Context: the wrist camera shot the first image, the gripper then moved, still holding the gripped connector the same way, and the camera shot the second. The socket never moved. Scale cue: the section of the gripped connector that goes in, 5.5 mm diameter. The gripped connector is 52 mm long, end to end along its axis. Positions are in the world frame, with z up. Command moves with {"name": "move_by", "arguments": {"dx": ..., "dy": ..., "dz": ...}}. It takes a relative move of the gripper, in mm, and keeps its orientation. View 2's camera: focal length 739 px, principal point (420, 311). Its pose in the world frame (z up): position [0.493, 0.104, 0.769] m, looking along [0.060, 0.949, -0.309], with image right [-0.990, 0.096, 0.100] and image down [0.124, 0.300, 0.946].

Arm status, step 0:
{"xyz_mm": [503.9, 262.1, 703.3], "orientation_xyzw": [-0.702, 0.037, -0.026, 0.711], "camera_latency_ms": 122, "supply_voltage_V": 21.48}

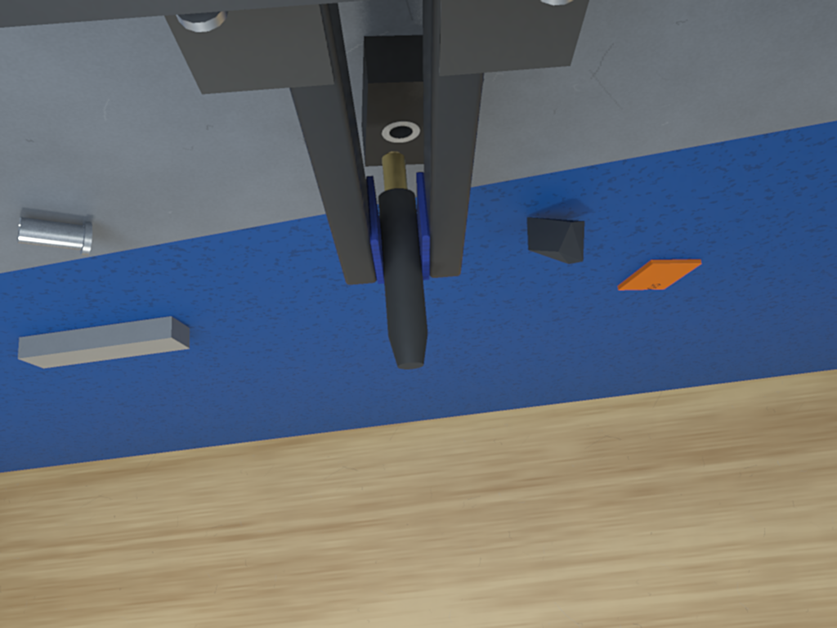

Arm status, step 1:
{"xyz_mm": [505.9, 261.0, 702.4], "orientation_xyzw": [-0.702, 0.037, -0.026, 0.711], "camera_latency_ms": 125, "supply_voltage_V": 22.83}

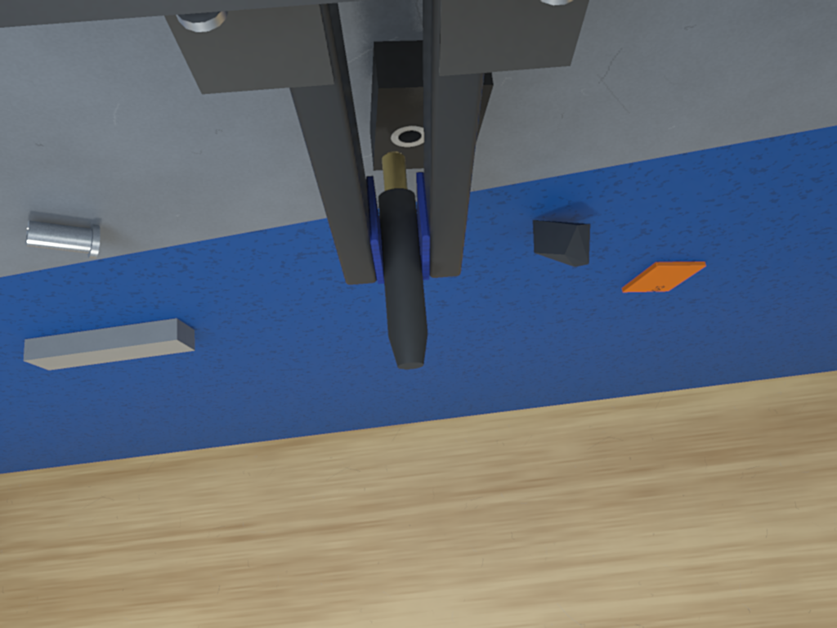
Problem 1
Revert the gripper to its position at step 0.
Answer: {"name": "move_by", "arguments": {"dx": -2.0, "dy": 1.1, "dz": 0.9}}
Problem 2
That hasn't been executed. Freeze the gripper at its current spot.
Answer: {"name": "move_by", "arguments": {"dx": 0.0, "dy": 0.0, "dz": 0.0}}
